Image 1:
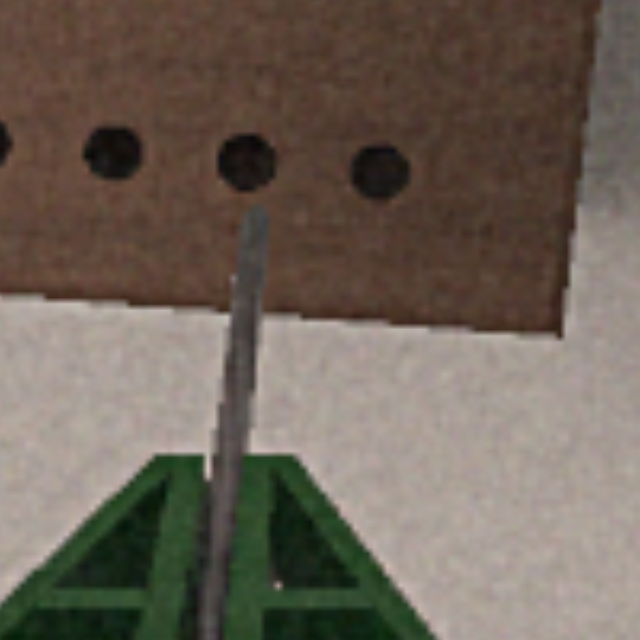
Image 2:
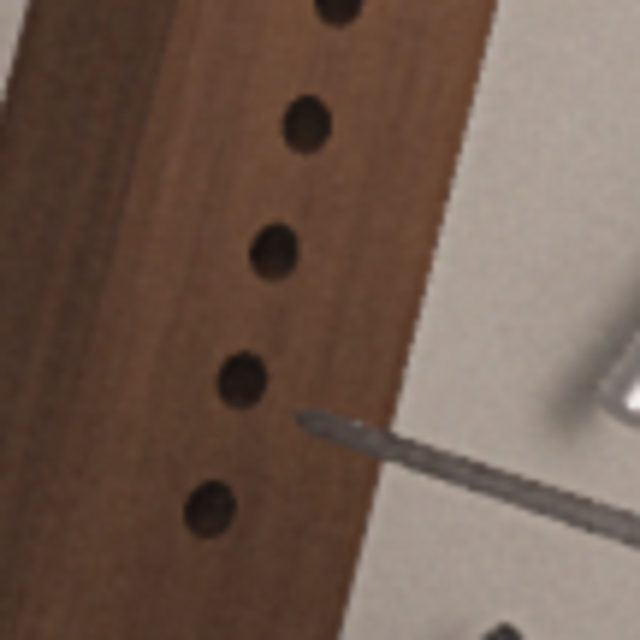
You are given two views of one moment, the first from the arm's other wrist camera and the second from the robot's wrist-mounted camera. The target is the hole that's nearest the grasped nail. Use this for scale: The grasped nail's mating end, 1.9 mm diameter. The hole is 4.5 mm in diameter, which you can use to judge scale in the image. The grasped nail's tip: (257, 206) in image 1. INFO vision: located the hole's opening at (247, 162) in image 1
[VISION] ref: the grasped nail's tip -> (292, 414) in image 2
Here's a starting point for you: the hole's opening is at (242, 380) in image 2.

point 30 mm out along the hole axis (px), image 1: (228, 326)
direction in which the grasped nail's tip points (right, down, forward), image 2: [-0.51, -0.10, 0.86]
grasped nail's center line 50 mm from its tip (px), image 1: (218, 571)
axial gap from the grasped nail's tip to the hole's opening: 7.9 mm

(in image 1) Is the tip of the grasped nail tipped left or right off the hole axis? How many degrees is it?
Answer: 0°
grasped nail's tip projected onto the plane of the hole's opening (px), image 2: (234, 393)
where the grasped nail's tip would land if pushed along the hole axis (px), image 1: (261, 168)

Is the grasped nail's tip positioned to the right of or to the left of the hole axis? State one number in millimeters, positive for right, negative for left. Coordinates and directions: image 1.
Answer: 1.1

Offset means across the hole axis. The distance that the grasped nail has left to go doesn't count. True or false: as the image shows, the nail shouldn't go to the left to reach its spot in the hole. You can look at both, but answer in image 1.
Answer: False

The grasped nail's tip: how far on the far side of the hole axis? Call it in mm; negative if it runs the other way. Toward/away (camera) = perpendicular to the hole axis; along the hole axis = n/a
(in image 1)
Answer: 0.3
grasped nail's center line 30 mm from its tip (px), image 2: (574, 509)
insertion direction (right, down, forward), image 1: [0.00, -0.26, 0.97]
